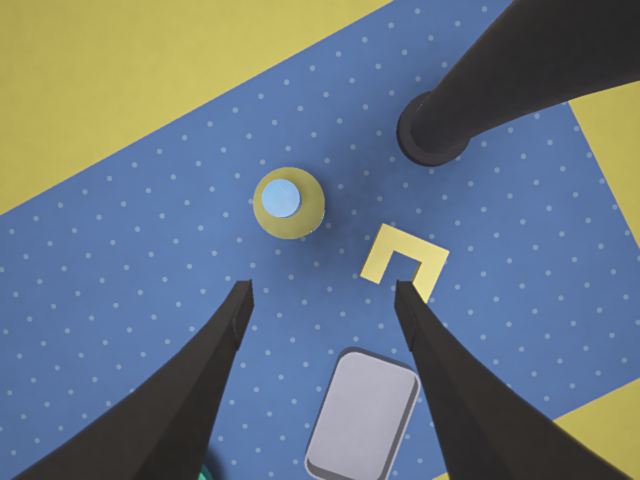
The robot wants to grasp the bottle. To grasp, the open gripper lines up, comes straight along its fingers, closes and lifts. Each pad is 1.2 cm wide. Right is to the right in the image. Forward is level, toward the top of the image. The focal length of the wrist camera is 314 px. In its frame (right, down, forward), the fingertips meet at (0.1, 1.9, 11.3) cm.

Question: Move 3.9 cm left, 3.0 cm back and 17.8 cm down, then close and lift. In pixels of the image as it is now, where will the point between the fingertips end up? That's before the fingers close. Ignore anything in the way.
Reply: (282, 283)

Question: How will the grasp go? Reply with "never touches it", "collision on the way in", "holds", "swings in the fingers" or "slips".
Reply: never touches it

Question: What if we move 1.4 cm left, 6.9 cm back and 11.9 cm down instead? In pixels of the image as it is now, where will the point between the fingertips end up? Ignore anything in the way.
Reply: (305, 349)

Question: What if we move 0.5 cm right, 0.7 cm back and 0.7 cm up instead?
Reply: (339, 316)

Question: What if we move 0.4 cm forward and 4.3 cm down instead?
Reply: (323, 267)

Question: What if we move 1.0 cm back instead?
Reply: (323, 320)
